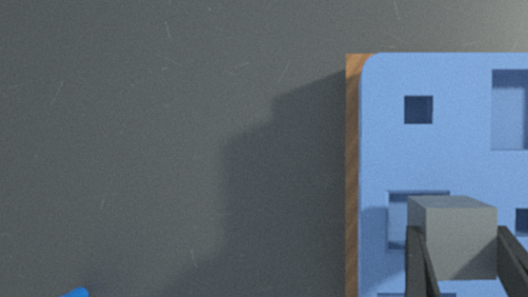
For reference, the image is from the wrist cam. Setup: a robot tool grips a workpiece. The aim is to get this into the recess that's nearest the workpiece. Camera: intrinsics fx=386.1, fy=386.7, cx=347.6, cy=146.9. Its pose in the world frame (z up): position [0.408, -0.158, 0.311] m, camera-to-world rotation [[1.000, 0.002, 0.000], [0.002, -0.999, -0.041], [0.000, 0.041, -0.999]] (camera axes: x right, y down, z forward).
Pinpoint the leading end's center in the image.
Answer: x=436, y=224
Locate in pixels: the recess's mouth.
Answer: x=417, y=222
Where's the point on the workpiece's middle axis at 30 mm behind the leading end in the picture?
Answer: x=456, y=240
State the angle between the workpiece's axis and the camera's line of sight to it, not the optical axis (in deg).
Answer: 20°
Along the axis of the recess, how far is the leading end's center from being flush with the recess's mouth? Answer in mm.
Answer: 17 mm
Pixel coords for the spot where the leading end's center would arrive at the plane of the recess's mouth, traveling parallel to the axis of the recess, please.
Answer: x=429, y=217
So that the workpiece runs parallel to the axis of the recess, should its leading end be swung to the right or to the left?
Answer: right
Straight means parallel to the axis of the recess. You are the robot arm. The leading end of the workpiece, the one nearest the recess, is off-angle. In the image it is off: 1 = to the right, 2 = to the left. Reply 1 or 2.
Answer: 2
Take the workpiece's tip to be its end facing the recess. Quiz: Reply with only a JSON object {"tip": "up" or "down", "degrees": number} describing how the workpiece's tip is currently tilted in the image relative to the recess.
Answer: {"tip": "down", "degrees": 2}
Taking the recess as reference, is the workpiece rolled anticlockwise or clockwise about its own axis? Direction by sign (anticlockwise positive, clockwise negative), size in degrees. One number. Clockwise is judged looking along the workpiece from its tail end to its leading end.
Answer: 0
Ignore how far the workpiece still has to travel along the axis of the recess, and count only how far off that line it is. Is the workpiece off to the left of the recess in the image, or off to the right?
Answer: It's off to the right.
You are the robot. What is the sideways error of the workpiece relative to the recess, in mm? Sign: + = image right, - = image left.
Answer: +6 mm
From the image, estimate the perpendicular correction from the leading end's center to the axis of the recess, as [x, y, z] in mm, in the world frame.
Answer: [-6.3, -2.6, 0.0]
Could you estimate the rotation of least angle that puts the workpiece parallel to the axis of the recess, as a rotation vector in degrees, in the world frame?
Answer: [2, -3, 0]
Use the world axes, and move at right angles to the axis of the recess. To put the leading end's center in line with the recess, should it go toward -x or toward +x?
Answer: -x
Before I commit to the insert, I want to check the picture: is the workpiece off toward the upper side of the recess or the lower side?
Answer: It's off toward the upper side in the picture.
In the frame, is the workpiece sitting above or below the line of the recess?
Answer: Above
